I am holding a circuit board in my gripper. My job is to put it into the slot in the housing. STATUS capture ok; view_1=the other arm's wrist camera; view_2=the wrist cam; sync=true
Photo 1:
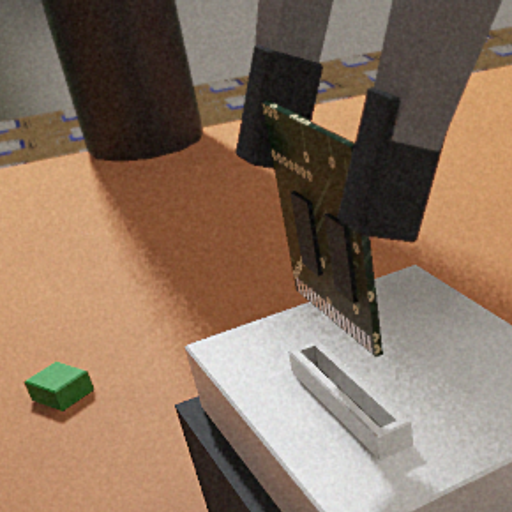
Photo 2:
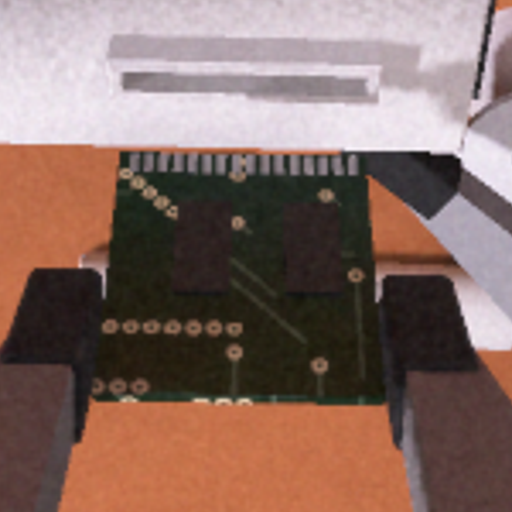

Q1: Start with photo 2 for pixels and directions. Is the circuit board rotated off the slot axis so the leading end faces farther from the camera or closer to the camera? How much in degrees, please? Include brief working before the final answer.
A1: If it were straight, the circuit board would be seen about 46° from end-on
It's seen about 46° from end-on
Its back end leans 46 - 46 = 0°
=> 0°
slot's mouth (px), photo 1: (344, 383)
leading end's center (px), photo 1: (336, 321)
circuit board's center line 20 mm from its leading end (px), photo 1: (322, 227)
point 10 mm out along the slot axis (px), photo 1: (338, 343)
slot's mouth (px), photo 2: (244, 84)
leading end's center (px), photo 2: (243, 156)
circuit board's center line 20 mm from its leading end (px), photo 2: (241, 269)
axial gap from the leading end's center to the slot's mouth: 15.1 mm
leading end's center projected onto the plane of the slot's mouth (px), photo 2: (244, 82)
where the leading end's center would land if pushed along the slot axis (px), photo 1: (346, 382)
